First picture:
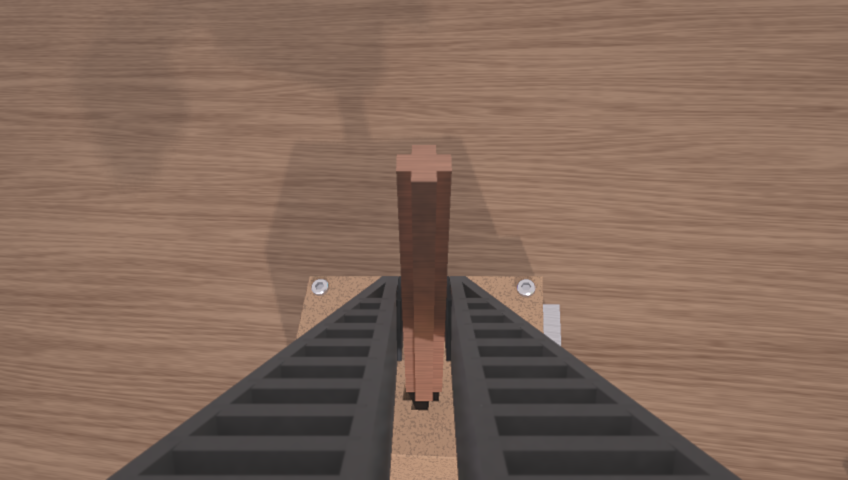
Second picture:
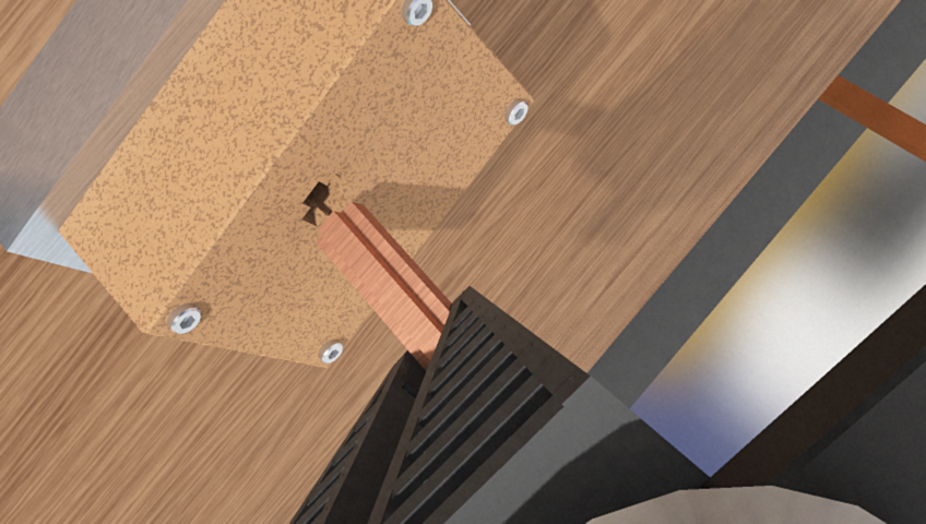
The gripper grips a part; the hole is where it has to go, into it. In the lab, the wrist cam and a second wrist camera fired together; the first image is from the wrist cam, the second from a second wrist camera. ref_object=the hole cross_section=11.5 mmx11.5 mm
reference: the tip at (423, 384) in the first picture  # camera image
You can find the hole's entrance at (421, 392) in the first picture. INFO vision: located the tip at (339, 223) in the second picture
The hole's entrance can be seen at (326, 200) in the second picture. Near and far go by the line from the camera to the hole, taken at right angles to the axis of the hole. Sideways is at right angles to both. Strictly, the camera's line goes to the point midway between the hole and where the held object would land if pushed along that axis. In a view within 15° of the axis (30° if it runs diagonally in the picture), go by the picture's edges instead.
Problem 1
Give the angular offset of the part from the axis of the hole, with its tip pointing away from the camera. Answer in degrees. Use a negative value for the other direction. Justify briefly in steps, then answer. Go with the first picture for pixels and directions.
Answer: Tip at (423, 384)
50 mm back along its center line: (423, 284)
If it were straight, that would be at (395, 306)
The difference has a component of 12.0 px away from the camera
At about 3.52 px/mm, that's 12.0 / 3.52 = 3.4 mm
Its rear end leans asin(3.4 / 50) = 4° that way, so its tip points towards the camera
So: -4

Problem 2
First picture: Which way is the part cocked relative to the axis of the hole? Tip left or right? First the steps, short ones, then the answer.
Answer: Tip at (423, 384)
50 mm back along its center line: (423, 284)
If it were straight, that would be at (395, 306)
The difference has a component of 35.0 px right
At about 4.1 px/mm, that's 35.0 / 4.1 = 8.5 mm
Its rear end leans asin(8.5 / 50) = 10° that way, so its tip points left
So: Left

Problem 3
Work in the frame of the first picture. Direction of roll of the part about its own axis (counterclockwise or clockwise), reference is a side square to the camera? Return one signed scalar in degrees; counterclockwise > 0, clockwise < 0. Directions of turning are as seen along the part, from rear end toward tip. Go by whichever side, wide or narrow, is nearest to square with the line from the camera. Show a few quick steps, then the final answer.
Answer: Across its tip, its midline runs from (406, 384) to (441, 384)
Square to the camera, that would run from (406, 384) to (441, 384)
So it's rolled about 0°
So: 0

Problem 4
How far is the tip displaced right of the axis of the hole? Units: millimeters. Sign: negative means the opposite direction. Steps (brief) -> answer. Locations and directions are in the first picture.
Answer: Tip at (423, 384), hole at (421, 392)
Gap along the axis ≈ 5.7 mm
Pushed straight in, it lands at (426, 391)
Its miss has a component of 5.2 px right
Scale that way ≈ 3.2 px/mm
Offset = 5.2 / 3.2 = 1.6 mm
So: 1.6

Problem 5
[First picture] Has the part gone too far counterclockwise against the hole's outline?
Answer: Yes

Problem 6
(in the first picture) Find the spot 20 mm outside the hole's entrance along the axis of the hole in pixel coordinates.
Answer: (411, 366)

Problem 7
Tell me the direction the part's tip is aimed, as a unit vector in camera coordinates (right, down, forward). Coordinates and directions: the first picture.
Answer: [0.00, 0.67, 0.74]

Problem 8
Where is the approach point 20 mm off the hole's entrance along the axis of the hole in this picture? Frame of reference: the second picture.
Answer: (390, 258)

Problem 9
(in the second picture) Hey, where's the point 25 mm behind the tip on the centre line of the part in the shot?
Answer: (418, 313)

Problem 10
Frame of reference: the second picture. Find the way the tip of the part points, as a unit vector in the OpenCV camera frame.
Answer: [-0.64, -0.70, 0.31]

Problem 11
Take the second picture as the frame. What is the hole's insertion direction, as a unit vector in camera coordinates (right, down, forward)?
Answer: [-0.68, -0.58, 0.44]

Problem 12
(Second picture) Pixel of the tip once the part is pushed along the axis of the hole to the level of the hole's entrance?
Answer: (322, 207)
